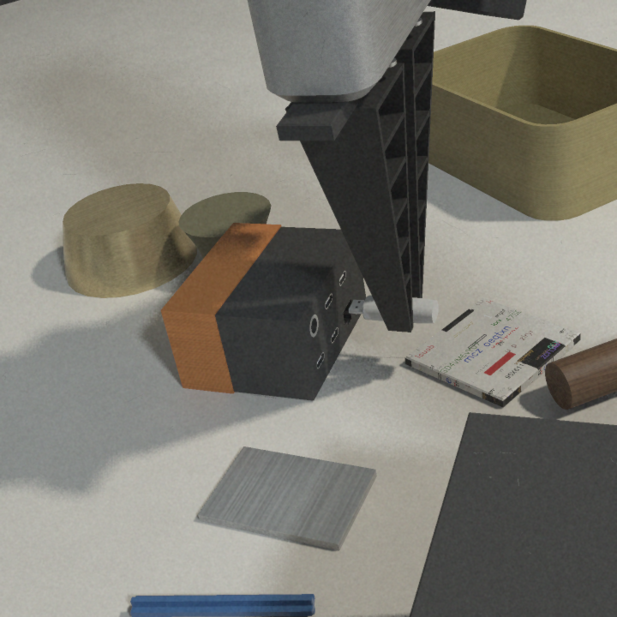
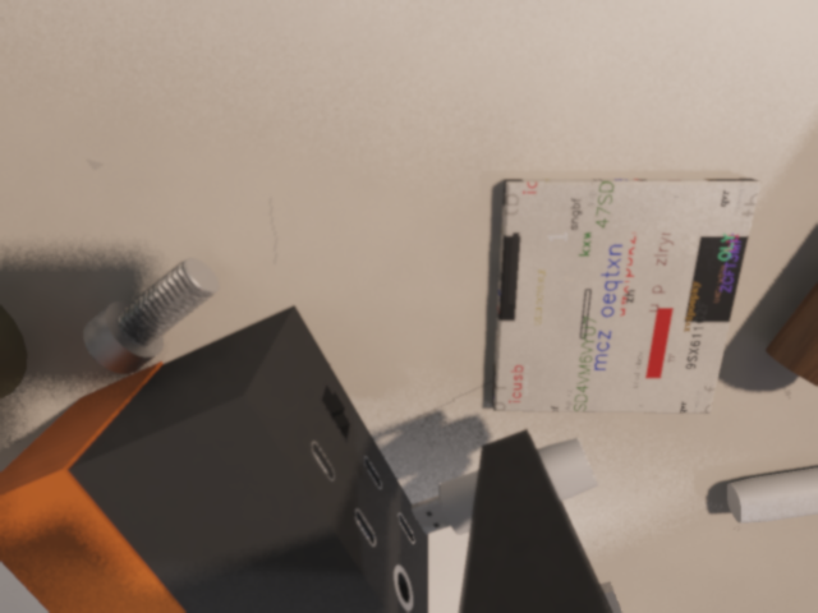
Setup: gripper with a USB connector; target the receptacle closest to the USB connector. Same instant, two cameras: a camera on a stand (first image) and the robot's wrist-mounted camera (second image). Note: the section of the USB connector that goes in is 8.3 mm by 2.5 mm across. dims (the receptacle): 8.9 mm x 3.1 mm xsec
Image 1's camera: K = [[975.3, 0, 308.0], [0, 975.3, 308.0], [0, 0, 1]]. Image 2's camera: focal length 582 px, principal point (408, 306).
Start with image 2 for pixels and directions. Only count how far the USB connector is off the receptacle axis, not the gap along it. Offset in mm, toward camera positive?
-2 mm
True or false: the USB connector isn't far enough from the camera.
False
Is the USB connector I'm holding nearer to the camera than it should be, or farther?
It's farther than it should be.
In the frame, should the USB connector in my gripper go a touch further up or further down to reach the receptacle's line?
up
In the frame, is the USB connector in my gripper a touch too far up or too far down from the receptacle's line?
down
